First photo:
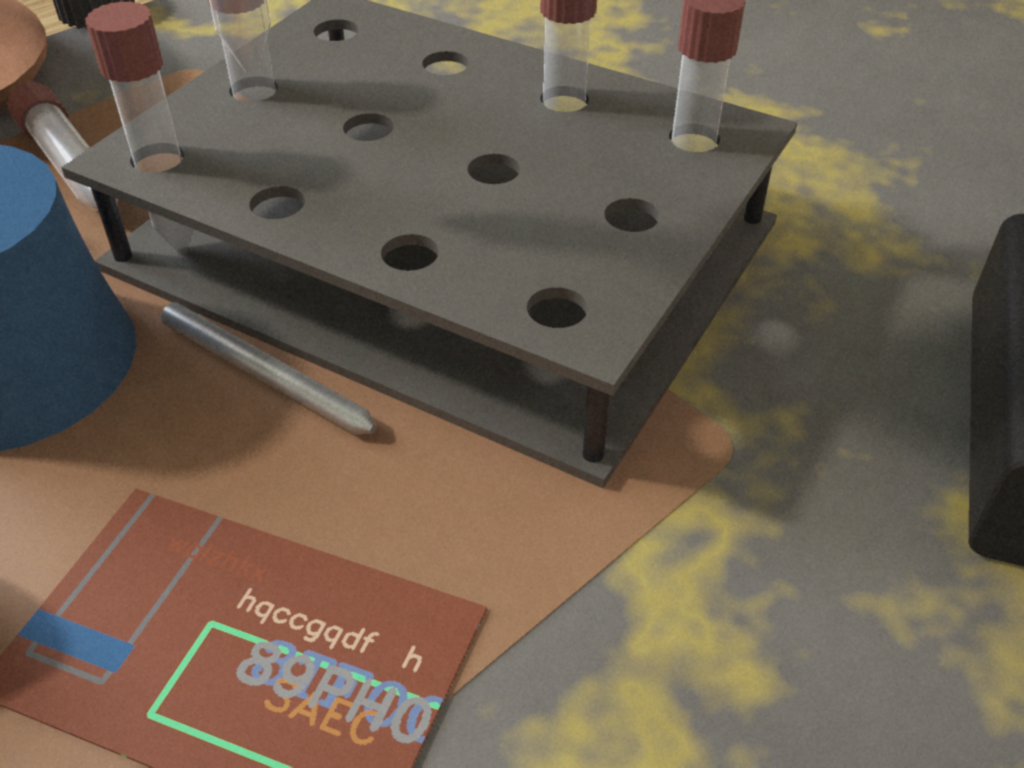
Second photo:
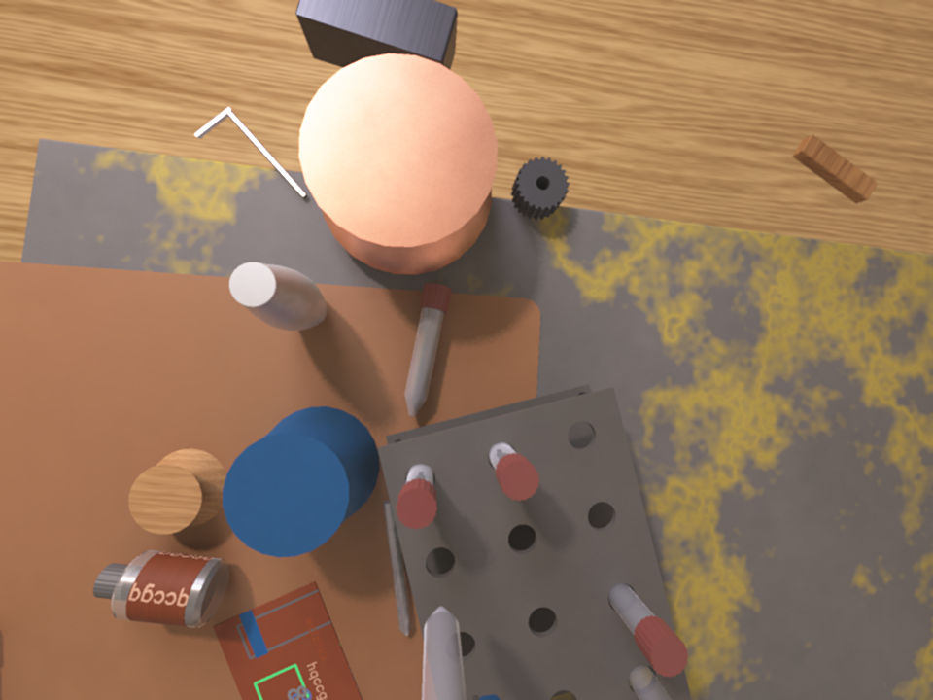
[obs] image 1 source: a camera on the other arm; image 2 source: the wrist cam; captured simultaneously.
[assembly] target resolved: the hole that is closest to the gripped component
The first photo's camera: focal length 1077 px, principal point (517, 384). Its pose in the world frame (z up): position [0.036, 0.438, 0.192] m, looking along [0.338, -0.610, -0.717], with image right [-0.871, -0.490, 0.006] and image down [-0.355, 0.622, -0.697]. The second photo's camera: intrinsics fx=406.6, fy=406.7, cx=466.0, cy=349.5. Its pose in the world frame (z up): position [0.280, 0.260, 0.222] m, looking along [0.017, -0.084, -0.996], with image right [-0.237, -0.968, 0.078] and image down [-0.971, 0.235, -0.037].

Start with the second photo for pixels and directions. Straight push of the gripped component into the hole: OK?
Yes. It's lined up and straight, so guide it straight in.

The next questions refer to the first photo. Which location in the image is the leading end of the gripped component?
(251, 70)

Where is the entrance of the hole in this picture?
(277, 202)

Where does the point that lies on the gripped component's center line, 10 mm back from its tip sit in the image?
(243, 27)

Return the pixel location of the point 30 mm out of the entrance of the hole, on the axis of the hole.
(256, 93)

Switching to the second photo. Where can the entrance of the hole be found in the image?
(440, 562)

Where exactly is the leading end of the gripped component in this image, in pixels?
(441, 610)

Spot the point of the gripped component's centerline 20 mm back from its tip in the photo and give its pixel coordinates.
(442, 648)

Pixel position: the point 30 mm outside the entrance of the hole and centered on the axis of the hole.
(441, 601)

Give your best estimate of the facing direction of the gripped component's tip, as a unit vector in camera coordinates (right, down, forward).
[-0.08, 0.04, 1.00]

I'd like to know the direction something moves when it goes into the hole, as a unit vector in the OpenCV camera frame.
[-0.08, 0.04, 1.00]

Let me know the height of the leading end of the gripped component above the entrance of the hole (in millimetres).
35.9

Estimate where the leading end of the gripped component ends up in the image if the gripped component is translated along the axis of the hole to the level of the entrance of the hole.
(439, 562)

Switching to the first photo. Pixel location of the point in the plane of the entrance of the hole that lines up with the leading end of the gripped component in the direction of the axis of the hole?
(276, 202)

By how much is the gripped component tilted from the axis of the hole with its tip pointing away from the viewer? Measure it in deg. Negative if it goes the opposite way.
-0.1
